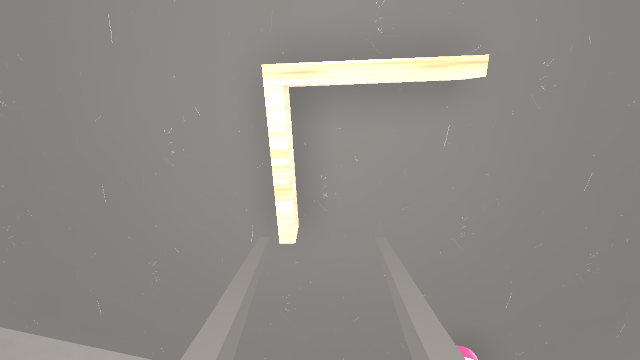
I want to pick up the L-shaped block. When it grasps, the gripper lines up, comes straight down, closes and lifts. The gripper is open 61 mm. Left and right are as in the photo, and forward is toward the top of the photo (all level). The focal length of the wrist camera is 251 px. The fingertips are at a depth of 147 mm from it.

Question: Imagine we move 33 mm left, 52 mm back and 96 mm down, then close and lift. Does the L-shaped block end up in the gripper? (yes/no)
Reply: no

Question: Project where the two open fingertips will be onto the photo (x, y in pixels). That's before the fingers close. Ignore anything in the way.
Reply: [258, 234] and [318, 234]
